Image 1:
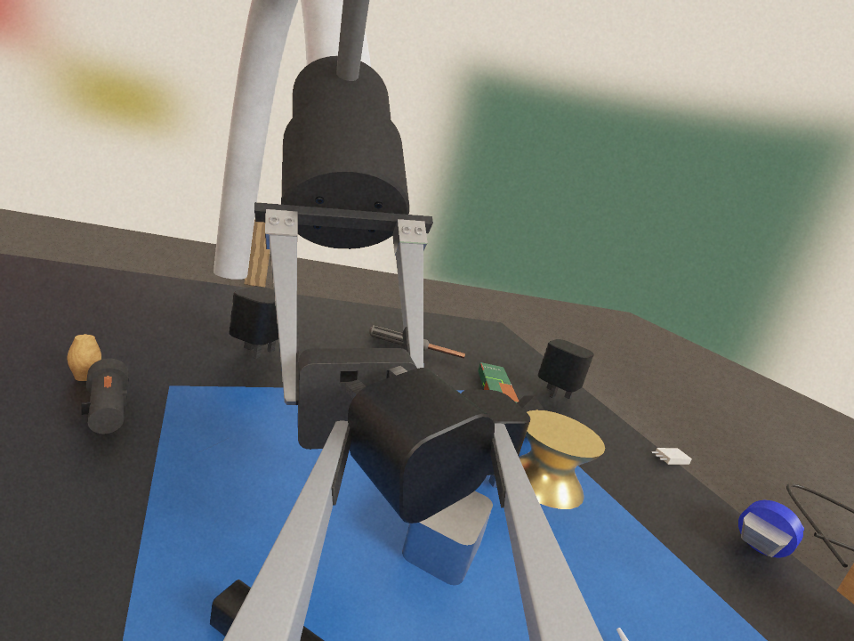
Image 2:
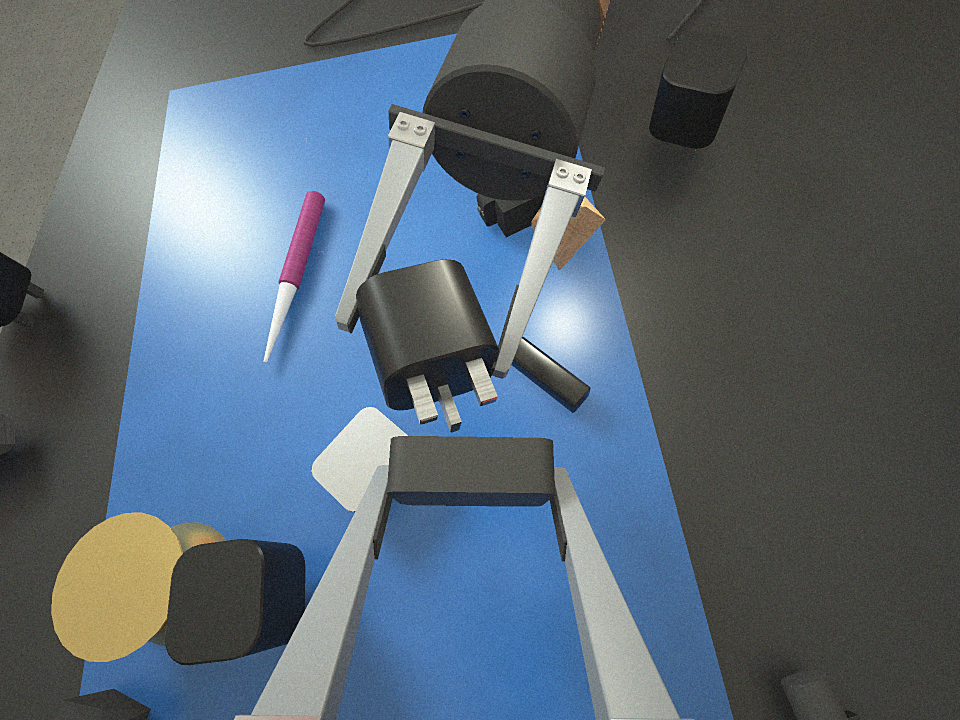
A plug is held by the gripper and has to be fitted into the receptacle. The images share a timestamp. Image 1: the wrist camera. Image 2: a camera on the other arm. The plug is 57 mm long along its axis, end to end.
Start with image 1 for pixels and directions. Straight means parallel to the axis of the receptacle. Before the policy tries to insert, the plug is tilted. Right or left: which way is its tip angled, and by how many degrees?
Left, 18 degrees
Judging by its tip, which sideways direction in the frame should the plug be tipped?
Right
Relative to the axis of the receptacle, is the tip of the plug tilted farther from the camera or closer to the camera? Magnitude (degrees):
Closer, 11°
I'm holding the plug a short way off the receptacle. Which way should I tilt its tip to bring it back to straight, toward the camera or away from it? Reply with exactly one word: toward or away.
away
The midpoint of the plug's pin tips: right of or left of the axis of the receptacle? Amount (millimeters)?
Right, 1 mm
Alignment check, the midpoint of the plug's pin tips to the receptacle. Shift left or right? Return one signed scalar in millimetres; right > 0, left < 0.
-1
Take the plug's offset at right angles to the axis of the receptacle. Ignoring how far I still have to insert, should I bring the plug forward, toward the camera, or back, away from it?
I should bring it back.
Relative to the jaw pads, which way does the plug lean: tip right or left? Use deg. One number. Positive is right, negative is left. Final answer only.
-36
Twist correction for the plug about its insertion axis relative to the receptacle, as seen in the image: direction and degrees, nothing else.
clockwise 7°
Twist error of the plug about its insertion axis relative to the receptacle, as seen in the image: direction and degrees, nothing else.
counterclockwise 7°
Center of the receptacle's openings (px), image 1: x=370, y=394
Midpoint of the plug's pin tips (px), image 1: x=373, y=395
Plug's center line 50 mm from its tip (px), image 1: x=439, y=458
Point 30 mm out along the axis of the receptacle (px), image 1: x=381, y=427
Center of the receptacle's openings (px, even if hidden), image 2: x=457, y=446
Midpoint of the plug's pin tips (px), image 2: x=457, y=421
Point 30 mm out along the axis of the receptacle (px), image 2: x=459, y=369
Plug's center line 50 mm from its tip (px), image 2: x=416, y=309
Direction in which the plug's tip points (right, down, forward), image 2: [0.35, 0.85, -0.40]
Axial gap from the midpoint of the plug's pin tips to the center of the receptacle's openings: 8 mm
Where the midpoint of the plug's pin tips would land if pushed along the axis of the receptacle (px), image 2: x=457, y=444
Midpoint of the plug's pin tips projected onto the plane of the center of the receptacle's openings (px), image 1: x=371, y=386
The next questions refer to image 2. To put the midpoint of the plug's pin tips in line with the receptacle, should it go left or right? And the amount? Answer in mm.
0 mm
